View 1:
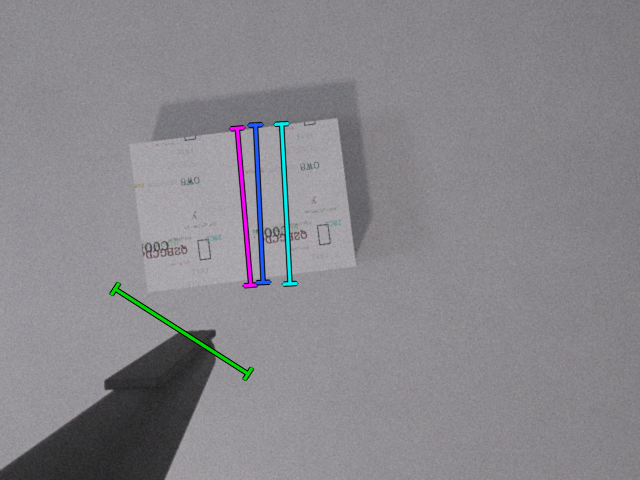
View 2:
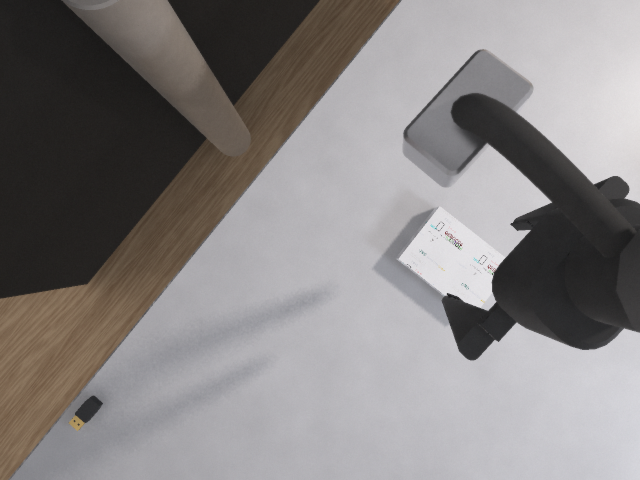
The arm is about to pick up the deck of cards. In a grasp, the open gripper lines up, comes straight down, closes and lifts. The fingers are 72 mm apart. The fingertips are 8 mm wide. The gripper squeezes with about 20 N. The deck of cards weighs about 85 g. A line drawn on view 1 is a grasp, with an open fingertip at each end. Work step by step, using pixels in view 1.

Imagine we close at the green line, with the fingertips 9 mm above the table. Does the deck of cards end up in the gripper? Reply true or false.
Open fingertips: (115, 288) and (248, 373)
Way in: clear.
Between the pads: nothing. They close 6 mm to the side of it.
Answer: false
